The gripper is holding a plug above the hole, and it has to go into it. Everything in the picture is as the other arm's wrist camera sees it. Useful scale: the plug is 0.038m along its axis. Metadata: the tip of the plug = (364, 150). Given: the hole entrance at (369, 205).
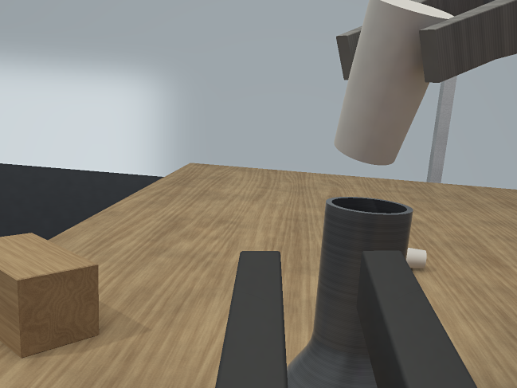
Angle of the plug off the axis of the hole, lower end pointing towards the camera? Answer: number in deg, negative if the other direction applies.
-15.7
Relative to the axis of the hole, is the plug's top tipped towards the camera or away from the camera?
towards
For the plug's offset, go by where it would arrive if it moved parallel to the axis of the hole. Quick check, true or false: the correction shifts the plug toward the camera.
True
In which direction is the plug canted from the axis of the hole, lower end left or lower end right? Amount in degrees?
left, 11.6 deg
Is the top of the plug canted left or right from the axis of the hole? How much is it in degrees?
right, 11.6 deg
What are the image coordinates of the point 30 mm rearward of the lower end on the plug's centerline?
(402, 38)
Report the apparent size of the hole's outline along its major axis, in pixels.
76 px
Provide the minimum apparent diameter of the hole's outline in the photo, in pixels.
13 px
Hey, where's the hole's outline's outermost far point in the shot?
(369, 198)
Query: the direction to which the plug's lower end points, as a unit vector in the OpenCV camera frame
[-0.23, 0.82, 0.52]
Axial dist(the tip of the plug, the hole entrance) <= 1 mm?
no
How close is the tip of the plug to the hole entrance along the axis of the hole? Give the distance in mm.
14.1 mm
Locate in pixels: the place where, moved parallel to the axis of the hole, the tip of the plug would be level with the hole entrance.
(358, 201)
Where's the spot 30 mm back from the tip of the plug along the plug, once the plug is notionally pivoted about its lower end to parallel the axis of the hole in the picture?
(377, 33)
